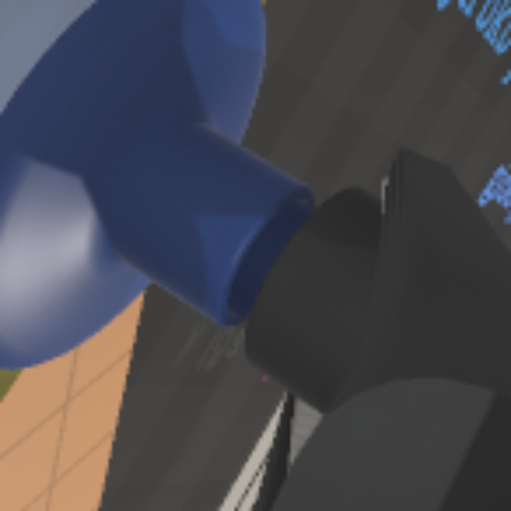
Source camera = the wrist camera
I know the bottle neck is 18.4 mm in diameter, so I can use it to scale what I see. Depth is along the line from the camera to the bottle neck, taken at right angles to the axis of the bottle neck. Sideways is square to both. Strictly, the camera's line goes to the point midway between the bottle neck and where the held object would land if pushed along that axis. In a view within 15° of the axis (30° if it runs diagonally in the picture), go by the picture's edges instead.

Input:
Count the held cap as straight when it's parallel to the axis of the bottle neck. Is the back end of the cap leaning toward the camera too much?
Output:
Yes
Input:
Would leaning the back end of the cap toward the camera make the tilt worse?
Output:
Yes
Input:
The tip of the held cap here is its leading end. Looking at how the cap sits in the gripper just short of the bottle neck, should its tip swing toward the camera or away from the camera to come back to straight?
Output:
Its tip should swing 2° toward the camera.
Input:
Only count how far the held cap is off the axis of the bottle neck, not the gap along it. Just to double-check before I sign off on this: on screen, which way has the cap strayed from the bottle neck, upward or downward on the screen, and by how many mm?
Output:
Upward, 0.7 mm
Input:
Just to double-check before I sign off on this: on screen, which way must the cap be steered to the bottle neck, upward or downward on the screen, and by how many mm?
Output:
Downward, 0.7 mm
